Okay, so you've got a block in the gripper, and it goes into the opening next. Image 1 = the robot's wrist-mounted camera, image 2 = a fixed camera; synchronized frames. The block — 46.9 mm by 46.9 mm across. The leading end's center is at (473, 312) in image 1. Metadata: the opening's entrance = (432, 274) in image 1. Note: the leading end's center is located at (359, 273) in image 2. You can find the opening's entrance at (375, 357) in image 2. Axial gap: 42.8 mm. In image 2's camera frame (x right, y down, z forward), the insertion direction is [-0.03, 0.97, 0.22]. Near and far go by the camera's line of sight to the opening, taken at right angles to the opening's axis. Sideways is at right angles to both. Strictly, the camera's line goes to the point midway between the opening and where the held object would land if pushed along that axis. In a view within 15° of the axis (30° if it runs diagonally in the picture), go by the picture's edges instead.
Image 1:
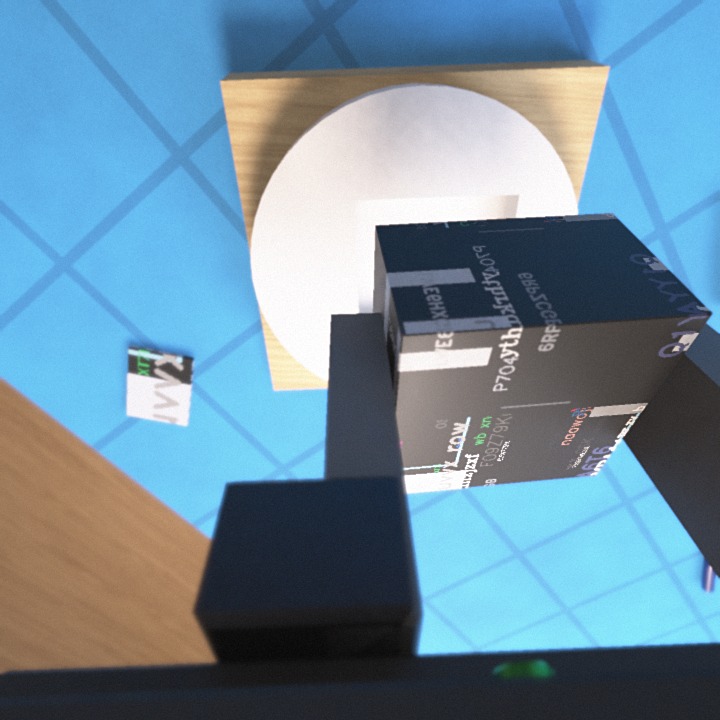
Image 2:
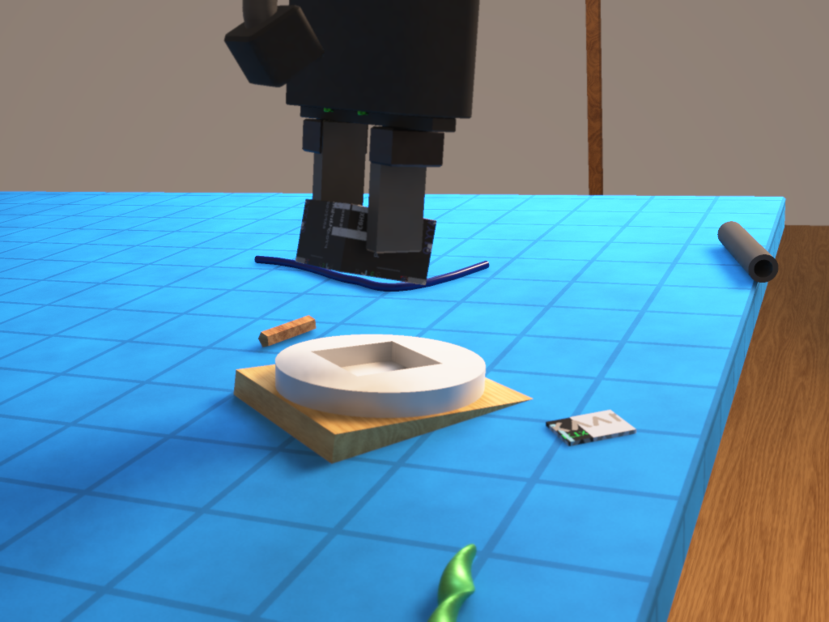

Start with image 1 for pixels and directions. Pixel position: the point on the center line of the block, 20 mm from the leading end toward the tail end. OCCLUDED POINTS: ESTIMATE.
(501, 376)
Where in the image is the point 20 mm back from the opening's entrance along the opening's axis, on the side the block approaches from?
(443, 303)
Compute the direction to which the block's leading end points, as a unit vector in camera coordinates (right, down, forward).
[-0.10, -0.71, 0.69]
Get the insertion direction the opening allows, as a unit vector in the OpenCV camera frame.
[-0.03, -0.56, 0.83]
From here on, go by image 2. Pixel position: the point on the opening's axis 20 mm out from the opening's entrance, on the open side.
(376, 318)
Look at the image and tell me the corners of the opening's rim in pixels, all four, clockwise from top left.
(310, 351), (392, 340), (443, 363), (357, 376)
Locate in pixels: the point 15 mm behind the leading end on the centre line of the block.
(364, 242)
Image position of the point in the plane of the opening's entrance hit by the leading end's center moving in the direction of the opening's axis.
(357, 358)
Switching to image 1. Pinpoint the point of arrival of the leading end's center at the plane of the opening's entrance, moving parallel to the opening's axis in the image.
(440, 246)
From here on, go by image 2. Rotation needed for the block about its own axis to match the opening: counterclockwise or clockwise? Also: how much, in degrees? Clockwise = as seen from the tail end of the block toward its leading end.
1.0° counterclockwise
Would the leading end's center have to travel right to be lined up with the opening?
yes
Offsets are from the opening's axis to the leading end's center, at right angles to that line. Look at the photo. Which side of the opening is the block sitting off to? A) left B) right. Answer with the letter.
A
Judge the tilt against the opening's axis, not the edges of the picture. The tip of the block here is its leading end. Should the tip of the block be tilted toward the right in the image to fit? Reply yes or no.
yes
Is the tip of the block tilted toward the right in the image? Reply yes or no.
no
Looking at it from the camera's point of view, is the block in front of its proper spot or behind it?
front
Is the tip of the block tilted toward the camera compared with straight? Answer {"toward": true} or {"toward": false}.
{"toward": true}
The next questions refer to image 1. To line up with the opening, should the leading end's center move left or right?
left
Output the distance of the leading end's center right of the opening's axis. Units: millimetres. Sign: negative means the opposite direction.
5.8
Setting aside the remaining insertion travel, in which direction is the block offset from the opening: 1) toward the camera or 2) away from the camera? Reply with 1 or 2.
1
